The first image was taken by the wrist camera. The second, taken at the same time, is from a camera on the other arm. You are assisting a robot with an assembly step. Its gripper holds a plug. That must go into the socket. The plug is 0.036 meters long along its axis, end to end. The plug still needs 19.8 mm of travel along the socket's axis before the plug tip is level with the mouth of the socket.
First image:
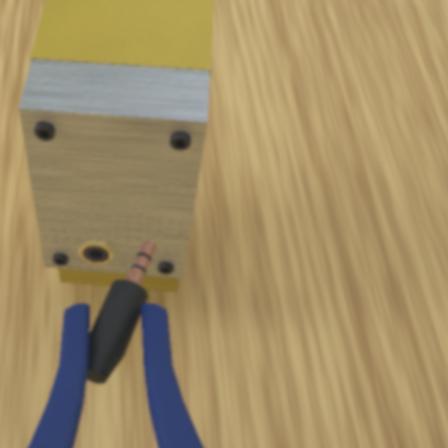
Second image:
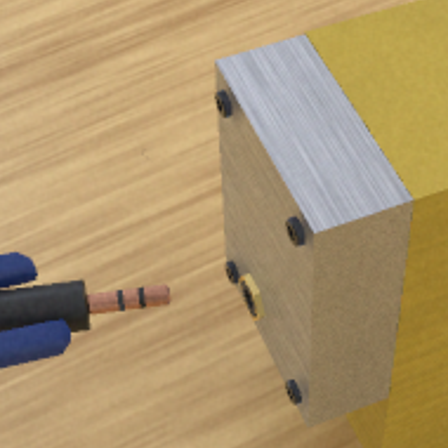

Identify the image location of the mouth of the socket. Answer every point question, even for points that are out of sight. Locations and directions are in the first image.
(95, 254)
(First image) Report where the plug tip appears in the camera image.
(149, 243)
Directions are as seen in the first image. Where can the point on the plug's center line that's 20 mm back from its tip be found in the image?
(120, 313)
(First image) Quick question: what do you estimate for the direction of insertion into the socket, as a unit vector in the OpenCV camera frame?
[0.10, -0.86, 0.50]
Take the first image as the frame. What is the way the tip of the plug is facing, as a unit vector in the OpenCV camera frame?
[0.34, -0.81, 0.47]
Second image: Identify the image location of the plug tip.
(170, 294)
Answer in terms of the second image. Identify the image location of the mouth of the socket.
(248, 298)
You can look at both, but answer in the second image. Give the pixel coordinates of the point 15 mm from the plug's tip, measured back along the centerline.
(80, 305)
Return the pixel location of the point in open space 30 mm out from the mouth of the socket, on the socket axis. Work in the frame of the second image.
(104, 348)
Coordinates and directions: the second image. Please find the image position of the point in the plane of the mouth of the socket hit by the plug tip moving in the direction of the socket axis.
(279, 256)
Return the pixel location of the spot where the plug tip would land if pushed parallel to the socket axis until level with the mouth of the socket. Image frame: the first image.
(155, 179)
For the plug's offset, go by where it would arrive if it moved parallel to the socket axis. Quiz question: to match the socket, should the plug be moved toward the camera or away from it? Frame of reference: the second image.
Away from it
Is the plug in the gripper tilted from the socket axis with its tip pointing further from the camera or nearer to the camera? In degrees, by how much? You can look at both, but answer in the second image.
8.3° nearer
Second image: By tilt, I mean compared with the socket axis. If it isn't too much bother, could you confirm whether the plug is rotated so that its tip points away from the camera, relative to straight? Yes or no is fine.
No
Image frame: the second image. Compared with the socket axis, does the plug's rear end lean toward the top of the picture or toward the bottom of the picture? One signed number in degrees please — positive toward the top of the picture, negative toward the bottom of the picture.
11.6
